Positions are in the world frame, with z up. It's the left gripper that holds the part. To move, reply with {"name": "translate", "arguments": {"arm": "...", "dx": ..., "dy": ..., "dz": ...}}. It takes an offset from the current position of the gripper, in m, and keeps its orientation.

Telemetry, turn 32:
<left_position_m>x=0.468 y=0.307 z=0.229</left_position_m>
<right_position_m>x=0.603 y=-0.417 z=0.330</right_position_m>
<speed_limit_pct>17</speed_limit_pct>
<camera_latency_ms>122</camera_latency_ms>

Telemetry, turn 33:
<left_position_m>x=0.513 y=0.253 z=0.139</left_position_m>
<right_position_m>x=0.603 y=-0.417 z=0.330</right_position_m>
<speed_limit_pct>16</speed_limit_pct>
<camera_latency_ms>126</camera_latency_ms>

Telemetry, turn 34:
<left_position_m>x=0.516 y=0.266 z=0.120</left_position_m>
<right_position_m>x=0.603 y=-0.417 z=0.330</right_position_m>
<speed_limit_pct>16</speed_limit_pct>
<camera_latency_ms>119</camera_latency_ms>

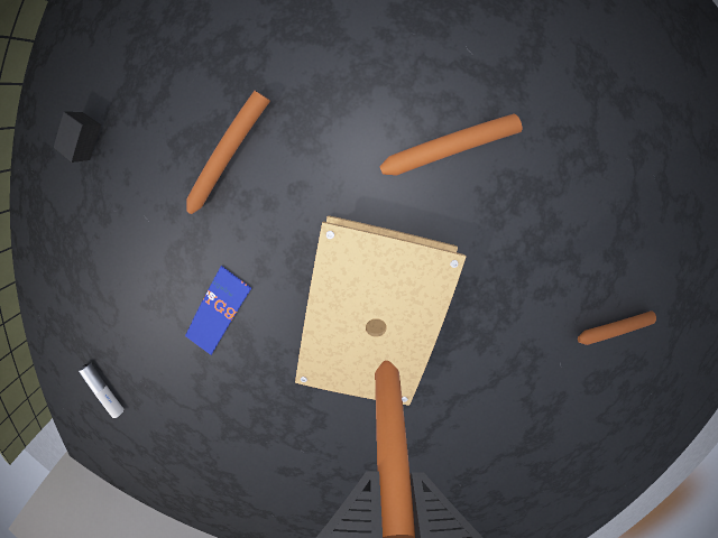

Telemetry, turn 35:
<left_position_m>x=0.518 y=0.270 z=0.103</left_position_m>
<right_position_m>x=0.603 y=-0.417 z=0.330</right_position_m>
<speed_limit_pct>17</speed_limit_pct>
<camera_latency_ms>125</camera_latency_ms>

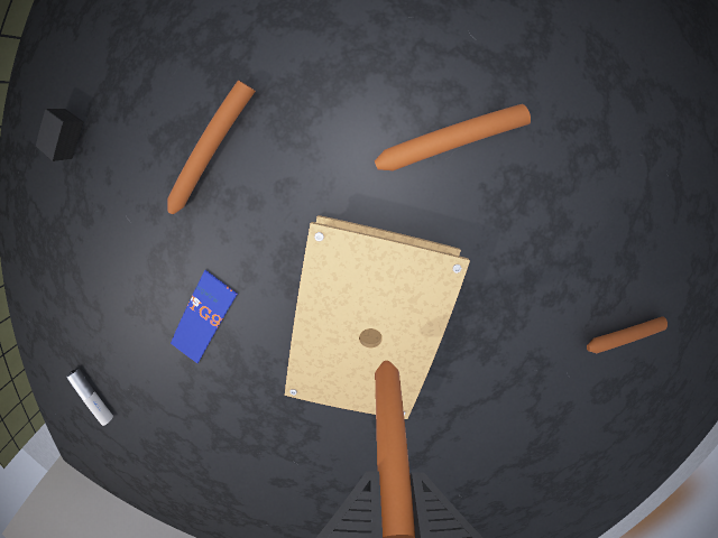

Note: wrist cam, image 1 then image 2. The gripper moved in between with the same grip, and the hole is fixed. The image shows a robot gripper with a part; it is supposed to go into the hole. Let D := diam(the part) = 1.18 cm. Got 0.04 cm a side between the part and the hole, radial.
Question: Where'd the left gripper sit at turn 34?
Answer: x=0.516 y=0.266 z=0.120
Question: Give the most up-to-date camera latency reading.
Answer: 125 ms
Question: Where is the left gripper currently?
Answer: x=0.518 y=0.270 z=0.103
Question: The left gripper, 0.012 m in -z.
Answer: {"name": "translate", "arguments": {"arm": "left", "dx": 0.000, "dy": 0.000, "dz": -0.012}}
